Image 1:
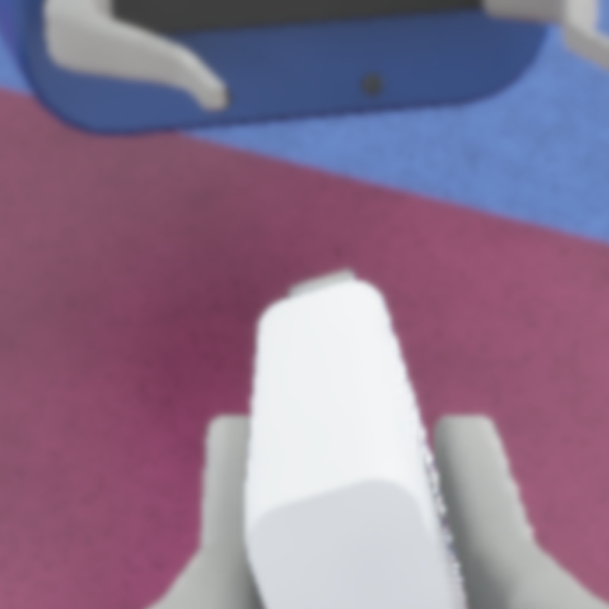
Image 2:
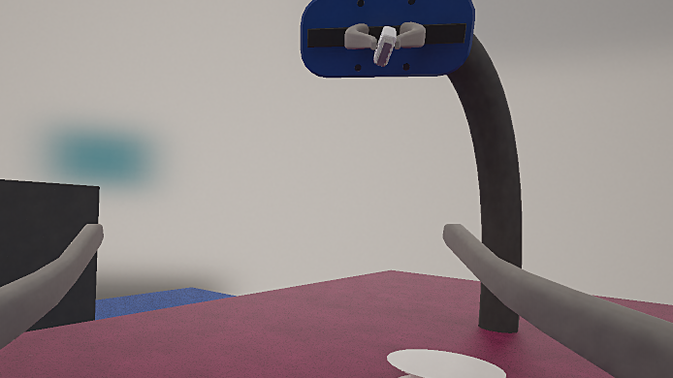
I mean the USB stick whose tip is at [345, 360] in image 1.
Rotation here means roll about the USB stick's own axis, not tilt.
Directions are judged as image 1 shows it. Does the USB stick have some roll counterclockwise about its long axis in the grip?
Yes

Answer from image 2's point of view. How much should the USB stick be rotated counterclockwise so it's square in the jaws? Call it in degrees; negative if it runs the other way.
18

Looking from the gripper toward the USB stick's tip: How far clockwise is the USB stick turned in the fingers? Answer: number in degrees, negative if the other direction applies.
-18

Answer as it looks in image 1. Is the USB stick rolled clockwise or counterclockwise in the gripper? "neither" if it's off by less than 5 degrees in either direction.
Counterclockwise
